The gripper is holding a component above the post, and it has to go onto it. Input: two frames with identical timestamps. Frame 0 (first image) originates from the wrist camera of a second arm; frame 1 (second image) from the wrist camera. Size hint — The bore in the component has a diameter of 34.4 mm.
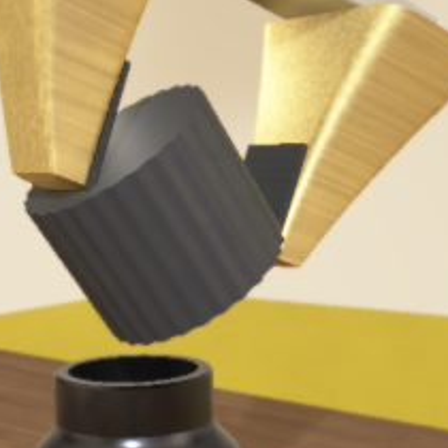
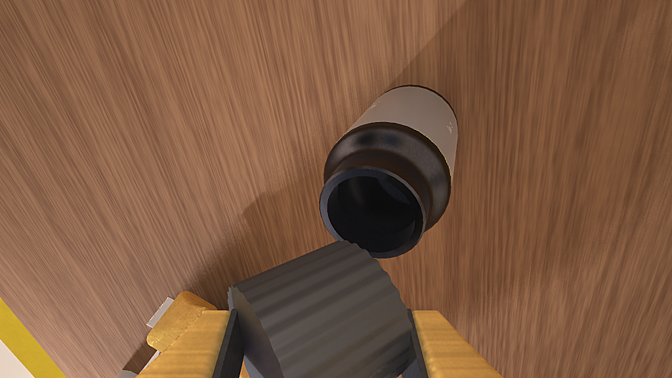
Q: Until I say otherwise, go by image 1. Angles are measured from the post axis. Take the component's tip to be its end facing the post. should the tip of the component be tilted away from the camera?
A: no

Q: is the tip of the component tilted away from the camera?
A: yes

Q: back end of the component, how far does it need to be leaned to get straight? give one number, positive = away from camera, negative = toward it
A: +20°

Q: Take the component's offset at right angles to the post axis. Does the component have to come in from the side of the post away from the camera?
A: No

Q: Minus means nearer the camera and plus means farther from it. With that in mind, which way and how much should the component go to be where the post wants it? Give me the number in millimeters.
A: +11 mm

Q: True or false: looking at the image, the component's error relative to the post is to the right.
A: True

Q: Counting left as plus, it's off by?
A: -13 mm

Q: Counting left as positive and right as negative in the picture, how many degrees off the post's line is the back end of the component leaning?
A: 29°

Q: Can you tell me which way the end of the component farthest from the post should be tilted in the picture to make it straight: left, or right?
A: Right

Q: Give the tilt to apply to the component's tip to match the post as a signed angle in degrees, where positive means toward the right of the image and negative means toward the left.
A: -29°
